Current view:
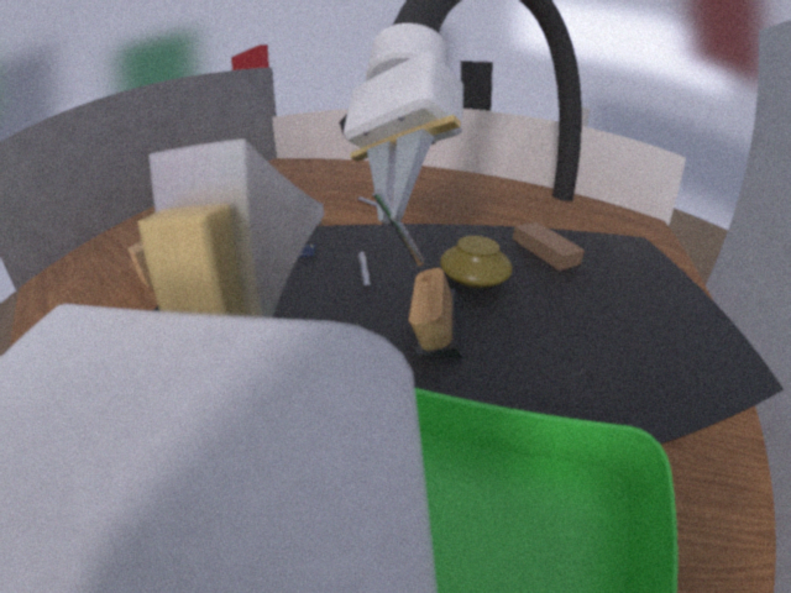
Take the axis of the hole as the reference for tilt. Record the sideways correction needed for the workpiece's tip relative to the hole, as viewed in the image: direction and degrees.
Left, 8°

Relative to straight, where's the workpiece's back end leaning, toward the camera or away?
It's leaning toward the camera.

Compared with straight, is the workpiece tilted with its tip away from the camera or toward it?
It's tilted with its tip away from the camera.
